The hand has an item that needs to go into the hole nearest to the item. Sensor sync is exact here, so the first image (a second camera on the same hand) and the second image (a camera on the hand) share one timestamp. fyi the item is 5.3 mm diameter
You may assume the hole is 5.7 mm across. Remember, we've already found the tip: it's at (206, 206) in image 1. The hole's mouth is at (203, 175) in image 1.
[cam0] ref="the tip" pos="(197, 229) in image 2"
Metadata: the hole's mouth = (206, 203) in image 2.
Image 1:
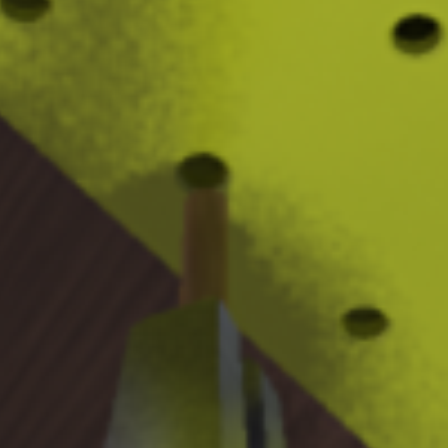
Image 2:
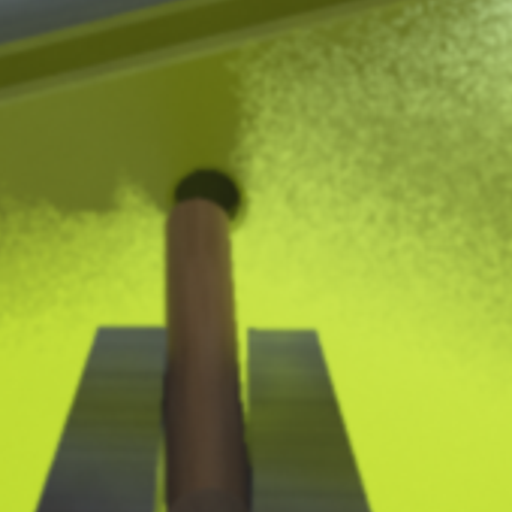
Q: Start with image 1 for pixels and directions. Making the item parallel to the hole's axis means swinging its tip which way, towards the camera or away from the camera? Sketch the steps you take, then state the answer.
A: Tip at (206, 206)
10 mm back along its center line: (205, 268)
If it were straight, that would be at (204, 271)
The difference has a component of 2.4 px towards the camera
At about 6.84 px/mm, that's 2.4 / 6.84 = 0.4 mm
Its rear end leans asin(0.4 / 10) = 2° that way, so its tip points away from the camera
Final answer: towards

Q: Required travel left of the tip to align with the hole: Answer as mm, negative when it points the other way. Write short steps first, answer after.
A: Tip at (206, 206), hole at (203, 175)
Gap along the axis ≈ 4.5 mm
Pushed straight in, it lands at (207, 179)
Its miss has a component of 3.9 px right
Scale that way ≈ 8.44 px/mm
Offset = 3.9 / 8.44 = 0.5 mm
Final answer: +0.5
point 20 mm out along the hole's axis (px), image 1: (199, 305)
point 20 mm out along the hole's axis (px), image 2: (204, 320)
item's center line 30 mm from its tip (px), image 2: (205, 437)
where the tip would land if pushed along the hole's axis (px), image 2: (197, 205)
